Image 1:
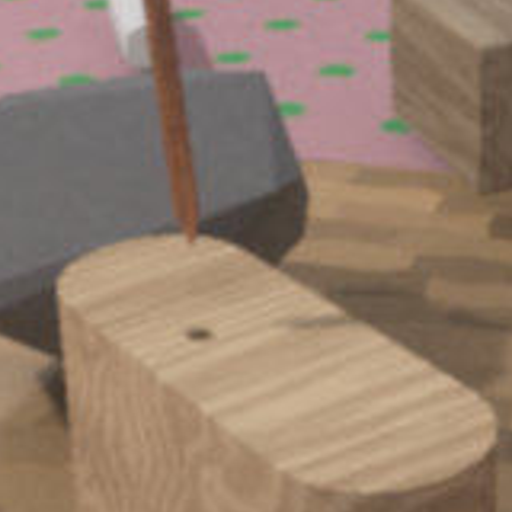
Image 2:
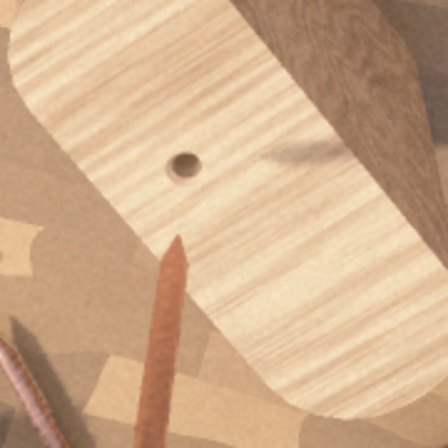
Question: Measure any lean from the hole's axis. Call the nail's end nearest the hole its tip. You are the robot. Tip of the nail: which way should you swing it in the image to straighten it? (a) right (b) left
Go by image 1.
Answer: b
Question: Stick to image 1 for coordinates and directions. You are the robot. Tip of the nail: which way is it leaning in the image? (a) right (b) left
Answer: a
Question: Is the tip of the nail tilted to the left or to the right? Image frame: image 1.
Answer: The tip is tilted to the right.
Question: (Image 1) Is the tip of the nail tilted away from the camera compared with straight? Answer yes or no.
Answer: yes
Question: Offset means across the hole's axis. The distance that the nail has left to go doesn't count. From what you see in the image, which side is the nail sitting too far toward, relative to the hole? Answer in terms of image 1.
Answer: The left
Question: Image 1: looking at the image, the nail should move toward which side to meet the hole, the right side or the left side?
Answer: the right side
